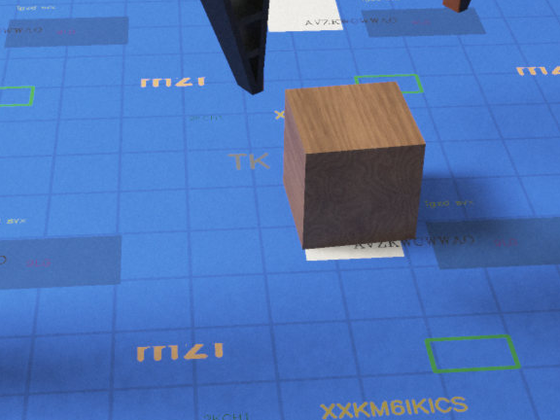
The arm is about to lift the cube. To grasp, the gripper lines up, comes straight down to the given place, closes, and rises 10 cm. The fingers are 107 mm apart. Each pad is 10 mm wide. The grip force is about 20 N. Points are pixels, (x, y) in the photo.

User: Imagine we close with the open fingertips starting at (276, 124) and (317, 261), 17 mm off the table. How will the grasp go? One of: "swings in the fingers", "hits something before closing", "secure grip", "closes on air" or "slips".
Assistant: secure grip
